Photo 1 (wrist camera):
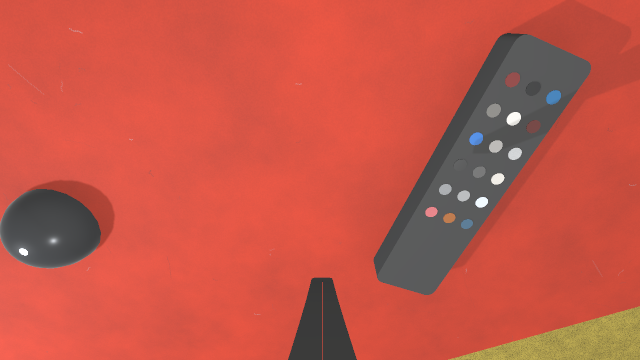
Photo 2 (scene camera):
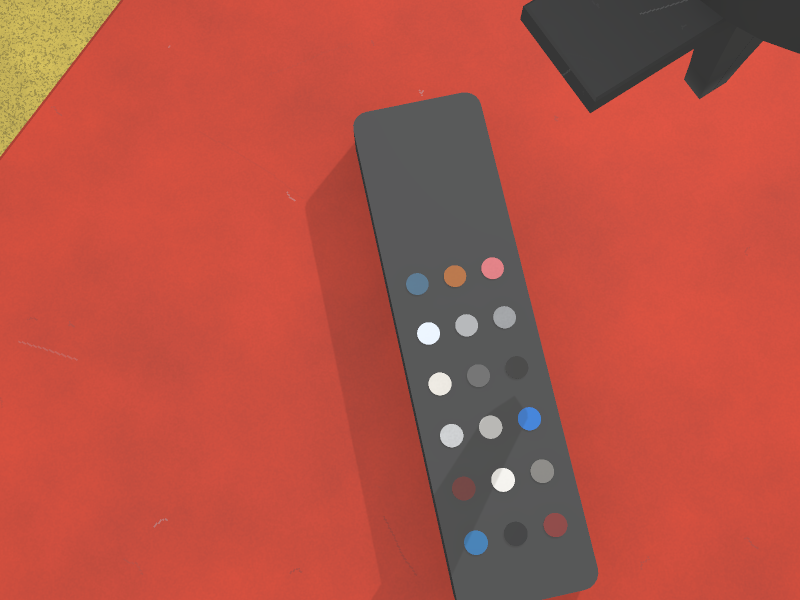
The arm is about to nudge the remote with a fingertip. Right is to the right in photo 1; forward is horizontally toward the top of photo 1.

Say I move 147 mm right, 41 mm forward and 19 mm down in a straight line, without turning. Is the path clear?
Yes
